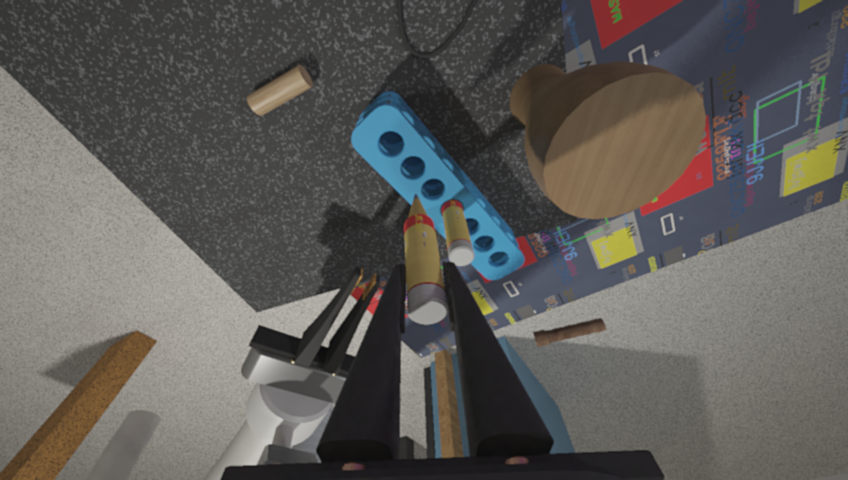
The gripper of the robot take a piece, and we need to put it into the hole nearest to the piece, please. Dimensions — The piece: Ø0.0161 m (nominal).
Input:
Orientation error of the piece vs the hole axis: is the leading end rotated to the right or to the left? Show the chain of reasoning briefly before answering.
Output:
Leading end at (415, 194)
50 mm back along its center line: (421, 246)
If it were straight, that would be at (417, 244)
The difference has a component of 3.7 px to the right
At about 2.03 px/mm, that's 3.7 / 2.03 = 1.8 mm
Its back end leans asin(1.8 / 50) = 2° that way, so its leading end points to the left
Final answer: Left
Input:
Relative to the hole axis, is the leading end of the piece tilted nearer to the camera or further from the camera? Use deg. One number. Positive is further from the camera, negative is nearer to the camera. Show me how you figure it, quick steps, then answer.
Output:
Leading end at (415, 194)
50 mm back along its center line: (421, 246)
If it were straight, that would be at (417, 244)
The difference has a component of 1.9 px further from the camera
At about 1.59 px/mm, that's 1.9 / 1.59 = 1.2 mm
Its back end leans asin(1.2 / 50) = 1° that way, so its leading end points nearer to the camera
Final answer: -1
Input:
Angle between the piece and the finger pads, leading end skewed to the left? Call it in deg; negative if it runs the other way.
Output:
+2
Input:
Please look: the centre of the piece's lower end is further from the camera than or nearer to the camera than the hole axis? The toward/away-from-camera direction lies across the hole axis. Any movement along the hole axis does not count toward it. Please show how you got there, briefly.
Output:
Leading end at (415, 194), hole at (413, 168)
Gap along the axis ≈ 36.1 mm
Pushed straight in, it lands at (415, 169)
Its miss has a component of 1.9 px further from the camera
Scale that way ≈ 1.31 px/mm
Offset = 1.9 / 1.31 = 1.5 mm
Final answer: Further
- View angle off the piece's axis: 31°
